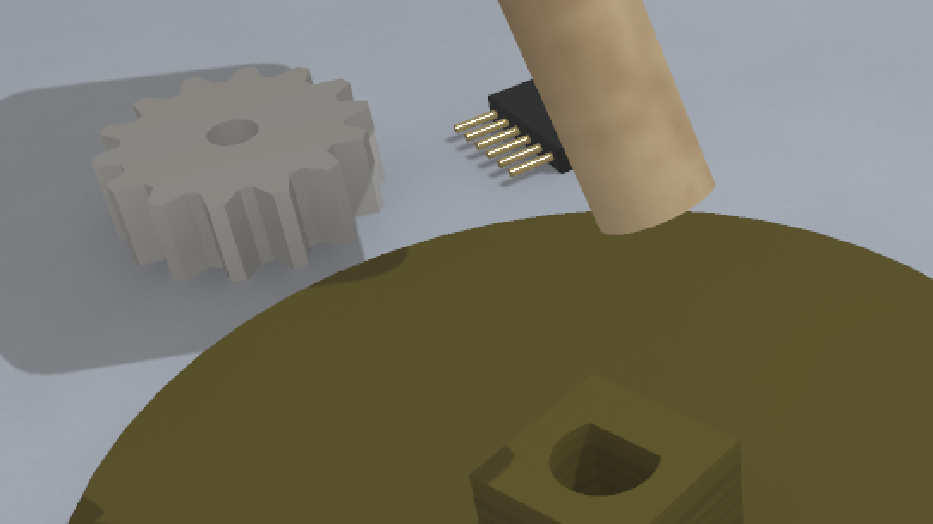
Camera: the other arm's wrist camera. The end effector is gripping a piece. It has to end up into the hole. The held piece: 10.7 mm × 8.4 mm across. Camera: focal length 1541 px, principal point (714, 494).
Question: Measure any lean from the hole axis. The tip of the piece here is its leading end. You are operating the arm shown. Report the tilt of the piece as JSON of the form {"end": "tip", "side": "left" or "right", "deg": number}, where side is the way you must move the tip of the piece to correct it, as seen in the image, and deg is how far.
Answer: {"end": "tip", "side": "left", "deg": 17}

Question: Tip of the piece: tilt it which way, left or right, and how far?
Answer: 17° to the left

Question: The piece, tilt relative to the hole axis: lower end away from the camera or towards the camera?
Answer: Towards

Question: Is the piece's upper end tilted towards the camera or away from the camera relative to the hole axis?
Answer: Away

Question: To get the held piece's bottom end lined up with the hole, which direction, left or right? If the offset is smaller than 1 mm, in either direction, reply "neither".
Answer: Left

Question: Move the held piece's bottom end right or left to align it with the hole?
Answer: Left

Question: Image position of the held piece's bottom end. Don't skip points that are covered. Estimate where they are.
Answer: (657, 203)

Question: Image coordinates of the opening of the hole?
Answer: (605, 457)

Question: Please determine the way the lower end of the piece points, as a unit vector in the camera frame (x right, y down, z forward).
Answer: [0.36, 0.81, 0.47]

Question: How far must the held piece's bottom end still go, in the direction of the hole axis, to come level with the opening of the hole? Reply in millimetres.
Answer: 28 mm

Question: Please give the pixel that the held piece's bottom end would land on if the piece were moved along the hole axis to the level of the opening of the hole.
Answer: (678, 451)

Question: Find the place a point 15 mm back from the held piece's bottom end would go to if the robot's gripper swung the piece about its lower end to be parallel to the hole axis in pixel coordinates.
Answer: (642, 38)
